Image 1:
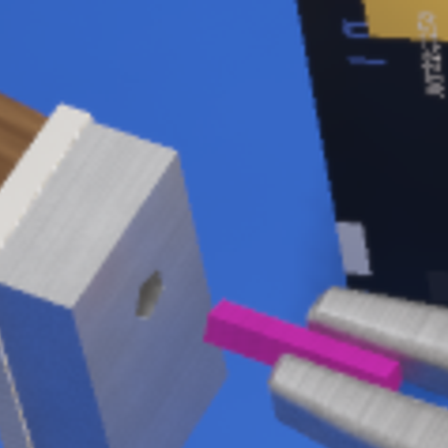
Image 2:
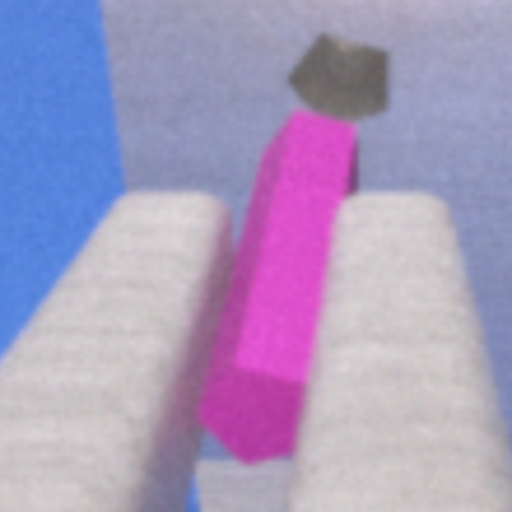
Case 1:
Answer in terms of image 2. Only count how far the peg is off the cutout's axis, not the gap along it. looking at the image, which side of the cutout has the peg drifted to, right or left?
left
